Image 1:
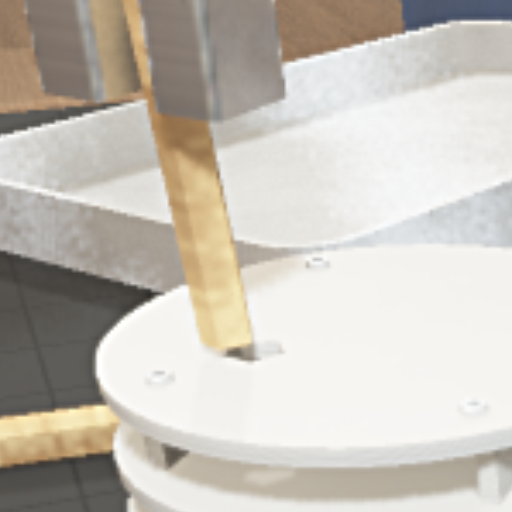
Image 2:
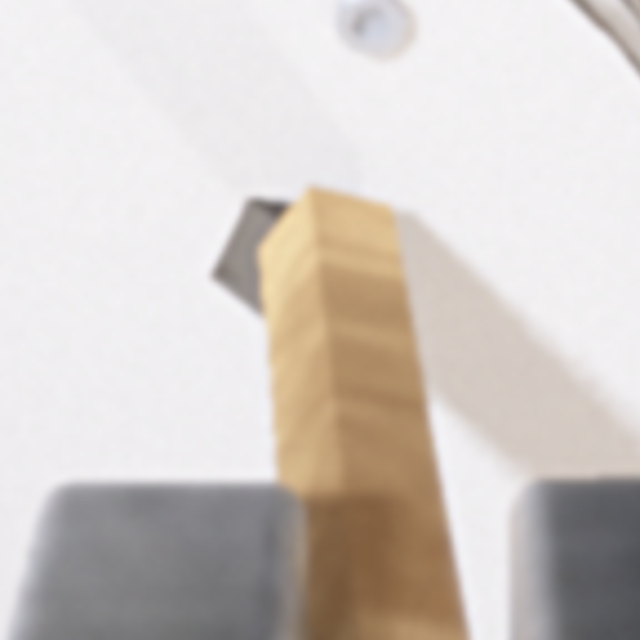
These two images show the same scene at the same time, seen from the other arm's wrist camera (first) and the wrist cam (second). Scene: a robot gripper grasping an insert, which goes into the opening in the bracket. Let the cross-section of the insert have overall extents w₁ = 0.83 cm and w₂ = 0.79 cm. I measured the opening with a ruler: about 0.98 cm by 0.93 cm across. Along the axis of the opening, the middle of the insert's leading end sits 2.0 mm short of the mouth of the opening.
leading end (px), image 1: (229, 341)

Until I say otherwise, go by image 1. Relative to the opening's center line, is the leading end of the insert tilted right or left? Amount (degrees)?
right, 2°

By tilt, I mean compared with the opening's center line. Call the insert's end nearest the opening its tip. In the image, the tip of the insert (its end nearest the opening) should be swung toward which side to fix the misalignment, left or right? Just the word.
left
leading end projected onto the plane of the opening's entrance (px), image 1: (231, 353)
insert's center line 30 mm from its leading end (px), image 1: (187, 148)

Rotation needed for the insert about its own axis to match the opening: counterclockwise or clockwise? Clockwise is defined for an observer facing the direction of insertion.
counterclockwise

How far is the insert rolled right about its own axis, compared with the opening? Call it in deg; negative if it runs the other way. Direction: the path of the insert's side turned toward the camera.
-11
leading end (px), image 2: (332, 242)
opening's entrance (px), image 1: (254, 350)
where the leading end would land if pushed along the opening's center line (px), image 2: (332, 226)

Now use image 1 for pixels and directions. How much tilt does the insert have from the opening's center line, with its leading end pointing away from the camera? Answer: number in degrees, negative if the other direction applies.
-3
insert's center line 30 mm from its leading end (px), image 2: (372, 550)
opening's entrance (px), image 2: (290, 261)
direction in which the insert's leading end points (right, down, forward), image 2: [-0.09, -0.39, 0.92]
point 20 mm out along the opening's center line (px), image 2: (285, 447)
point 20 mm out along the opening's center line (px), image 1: (234, 227)

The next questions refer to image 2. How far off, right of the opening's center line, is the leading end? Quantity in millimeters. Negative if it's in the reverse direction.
+3

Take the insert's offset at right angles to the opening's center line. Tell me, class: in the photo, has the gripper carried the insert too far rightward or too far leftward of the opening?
It has carried it too far rightward.
